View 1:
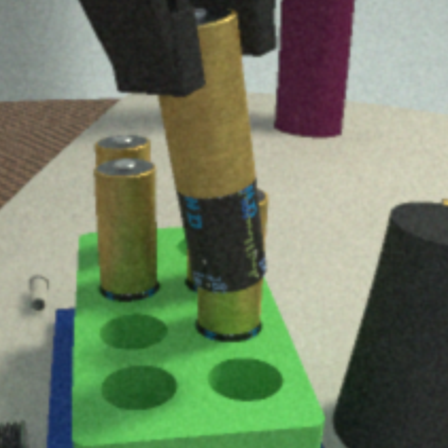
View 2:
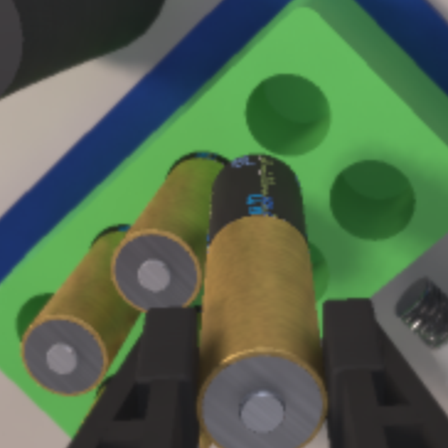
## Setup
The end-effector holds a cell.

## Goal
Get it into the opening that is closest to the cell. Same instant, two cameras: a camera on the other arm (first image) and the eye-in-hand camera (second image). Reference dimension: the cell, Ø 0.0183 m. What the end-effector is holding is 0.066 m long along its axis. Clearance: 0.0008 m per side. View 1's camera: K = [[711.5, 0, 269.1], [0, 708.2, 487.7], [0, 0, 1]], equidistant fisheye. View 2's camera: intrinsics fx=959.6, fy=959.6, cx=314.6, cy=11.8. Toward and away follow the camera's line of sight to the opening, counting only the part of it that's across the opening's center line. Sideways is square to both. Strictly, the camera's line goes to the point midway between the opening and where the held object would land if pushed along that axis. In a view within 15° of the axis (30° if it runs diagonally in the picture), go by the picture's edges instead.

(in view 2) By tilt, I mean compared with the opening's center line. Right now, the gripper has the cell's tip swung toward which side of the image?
Left
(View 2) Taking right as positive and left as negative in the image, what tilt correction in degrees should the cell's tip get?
12°
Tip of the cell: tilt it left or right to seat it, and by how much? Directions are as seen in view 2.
Right by 12°
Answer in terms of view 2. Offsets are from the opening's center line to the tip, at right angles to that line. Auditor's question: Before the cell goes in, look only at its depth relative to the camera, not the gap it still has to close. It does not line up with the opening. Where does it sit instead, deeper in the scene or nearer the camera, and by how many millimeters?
Deeper in the scene, 8 mm
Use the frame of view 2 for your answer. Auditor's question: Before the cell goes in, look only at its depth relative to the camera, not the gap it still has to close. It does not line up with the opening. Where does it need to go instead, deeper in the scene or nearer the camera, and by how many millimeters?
Nearer the camera, 8 mm
